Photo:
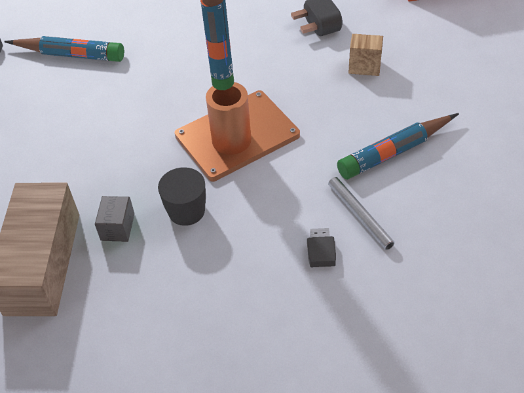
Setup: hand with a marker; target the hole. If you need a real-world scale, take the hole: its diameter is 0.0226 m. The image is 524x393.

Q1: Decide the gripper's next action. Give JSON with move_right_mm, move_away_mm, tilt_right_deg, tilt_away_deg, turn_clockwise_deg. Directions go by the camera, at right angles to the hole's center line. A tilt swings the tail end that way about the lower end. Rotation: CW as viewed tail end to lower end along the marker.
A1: {"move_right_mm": 1.6, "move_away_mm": 1.9, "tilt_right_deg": 0, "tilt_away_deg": 0, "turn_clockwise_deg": 0}
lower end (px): [223, 83]
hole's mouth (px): [226, 95]
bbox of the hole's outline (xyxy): [212, 85, 241, 106]
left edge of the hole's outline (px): [212, 97]
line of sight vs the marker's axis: 48 deg
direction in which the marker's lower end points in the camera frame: [0.05, 0.63, 0.78]
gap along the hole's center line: 14.9 mm
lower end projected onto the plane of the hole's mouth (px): [224, 97]
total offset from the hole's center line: 2.4 mm
